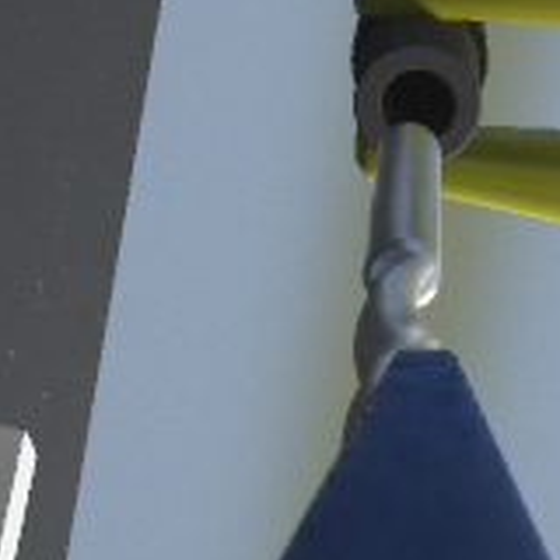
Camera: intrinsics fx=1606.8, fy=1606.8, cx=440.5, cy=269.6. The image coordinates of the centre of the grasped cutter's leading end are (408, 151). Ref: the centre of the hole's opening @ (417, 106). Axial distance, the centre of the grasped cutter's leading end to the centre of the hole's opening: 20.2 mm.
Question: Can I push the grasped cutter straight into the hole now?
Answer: Yes. It's lined up and straight, so slide it straight in.
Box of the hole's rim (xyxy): [380, 70, 454, 141]
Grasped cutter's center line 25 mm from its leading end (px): (404, 224)
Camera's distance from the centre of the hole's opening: 20.8 cm
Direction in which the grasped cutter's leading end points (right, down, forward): [0.00, -0.37, 0.93]
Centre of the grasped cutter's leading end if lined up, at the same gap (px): (415, 152)
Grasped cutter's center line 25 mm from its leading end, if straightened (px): (404, 224)
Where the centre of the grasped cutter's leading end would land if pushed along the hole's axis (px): (411, 105)
